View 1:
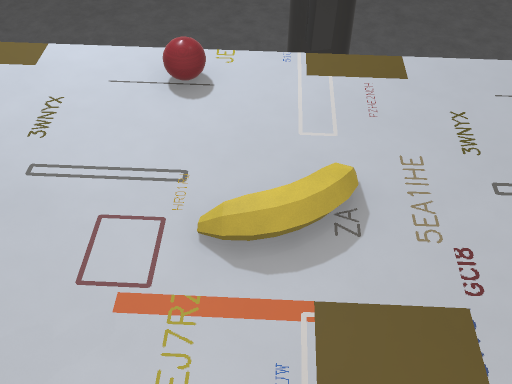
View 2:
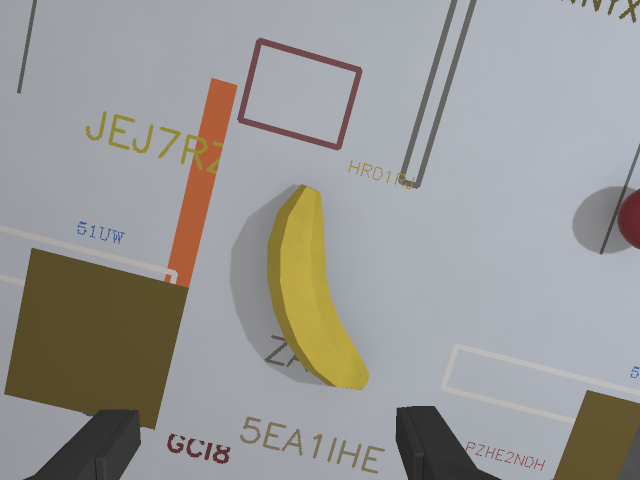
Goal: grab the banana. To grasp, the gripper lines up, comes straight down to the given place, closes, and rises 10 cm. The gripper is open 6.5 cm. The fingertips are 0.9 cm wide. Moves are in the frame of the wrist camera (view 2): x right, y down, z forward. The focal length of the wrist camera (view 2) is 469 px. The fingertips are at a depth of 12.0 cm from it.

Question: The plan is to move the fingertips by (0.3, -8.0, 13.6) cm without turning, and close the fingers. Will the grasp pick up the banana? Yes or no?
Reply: No
